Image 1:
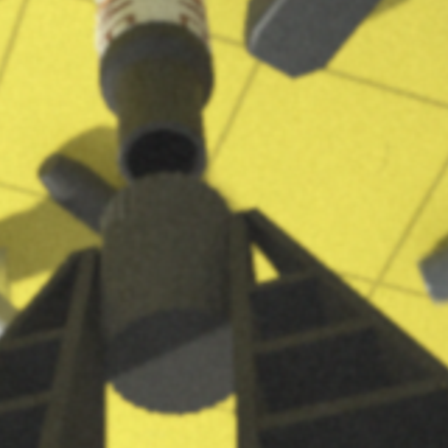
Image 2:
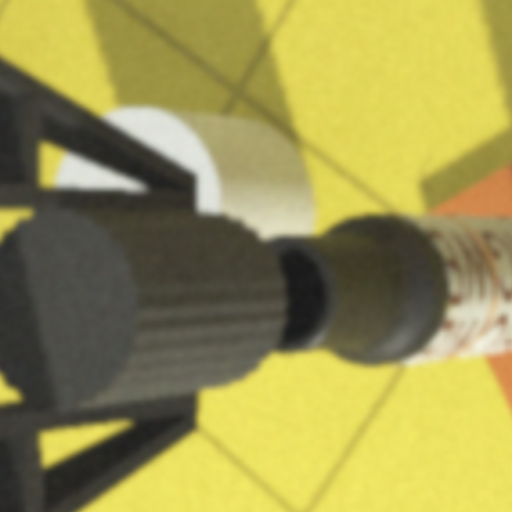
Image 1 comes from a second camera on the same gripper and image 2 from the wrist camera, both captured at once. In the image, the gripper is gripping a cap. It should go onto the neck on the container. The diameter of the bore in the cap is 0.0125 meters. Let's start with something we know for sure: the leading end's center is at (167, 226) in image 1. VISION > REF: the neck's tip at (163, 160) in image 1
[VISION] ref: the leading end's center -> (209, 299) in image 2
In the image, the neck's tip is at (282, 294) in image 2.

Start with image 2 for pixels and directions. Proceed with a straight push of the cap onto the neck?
Yes. It's lined up and straight, so slide it straight on.
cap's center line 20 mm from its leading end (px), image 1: (175, 335)
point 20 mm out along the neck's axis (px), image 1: (170, 255)
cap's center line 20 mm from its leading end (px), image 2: (86, 307)
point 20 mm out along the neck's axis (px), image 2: (175, 300)
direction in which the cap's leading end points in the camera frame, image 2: [0.52, 0.00, 0.85]
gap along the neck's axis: 14 mm
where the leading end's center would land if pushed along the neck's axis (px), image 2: (282, 295)
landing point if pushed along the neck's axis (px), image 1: (162, 160)

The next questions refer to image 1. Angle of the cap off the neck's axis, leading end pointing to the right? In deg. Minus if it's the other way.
0
